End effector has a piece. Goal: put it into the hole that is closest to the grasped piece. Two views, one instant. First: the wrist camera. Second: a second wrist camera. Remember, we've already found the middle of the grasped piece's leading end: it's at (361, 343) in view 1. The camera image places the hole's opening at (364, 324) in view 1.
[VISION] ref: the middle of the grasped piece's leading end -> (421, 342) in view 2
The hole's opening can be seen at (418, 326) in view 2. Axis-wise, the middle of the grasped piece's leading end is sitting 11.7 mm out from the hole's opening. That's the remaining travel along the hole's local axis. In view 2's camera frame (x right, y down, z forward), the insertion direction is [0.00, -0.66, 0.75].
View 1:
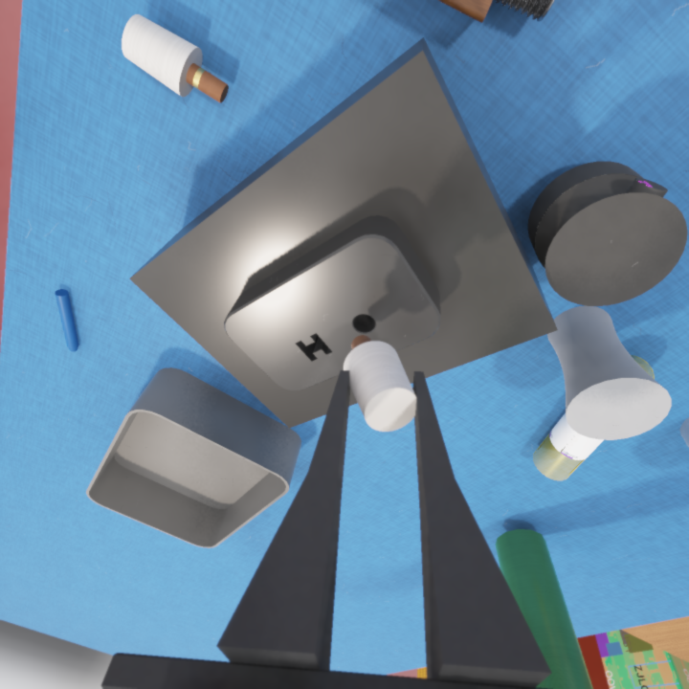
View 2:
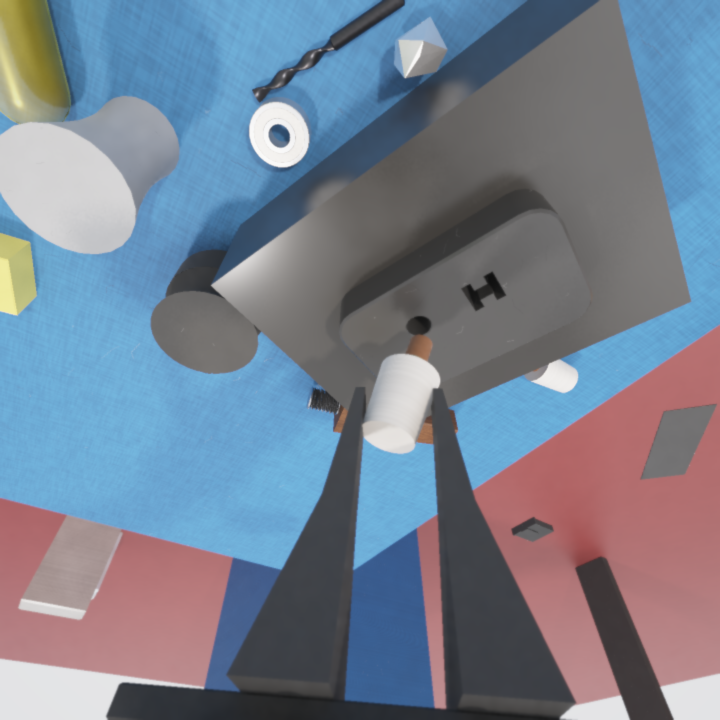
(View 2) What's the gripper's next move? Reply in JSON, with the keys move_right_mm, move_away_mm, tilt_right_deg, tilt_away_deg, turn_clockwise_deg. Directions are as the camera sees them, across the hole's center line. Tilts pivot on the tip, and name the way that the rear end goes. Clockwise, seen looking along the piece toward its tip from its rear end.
{"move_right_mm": -0.1, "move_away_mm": 1.4, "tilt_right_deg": 21, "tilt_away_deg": -5, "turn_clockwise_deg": 0}

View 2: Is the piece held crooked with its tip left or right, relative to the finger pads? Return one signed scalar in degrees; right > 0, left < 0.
16
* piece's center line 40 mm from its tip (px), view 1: (388, 404)
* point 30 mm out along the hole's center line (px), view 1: (355, 371)
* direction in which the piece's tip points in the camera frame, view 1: [-0.19, -0.51, 0.84]
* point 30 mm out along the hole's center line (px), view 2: (427, 378)
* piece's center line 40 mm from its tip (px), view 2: (390, 429)
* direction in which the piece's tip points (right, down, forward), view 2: [0.34, -0.73, 0.59]
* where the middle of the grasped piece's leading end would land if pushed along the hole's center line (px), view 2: (418, 323)
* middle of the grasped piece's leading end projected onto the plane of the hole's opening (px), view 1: (364, 326)

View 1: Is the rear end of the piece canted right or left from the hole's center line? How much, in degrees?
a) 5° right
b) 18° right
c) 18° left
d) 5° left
b

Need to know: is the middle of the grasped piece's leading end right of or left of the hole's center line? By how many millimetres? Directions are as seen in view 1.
0 mm

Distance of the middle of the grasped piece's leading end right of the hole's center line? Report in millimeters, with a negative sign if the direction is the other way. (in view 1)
0
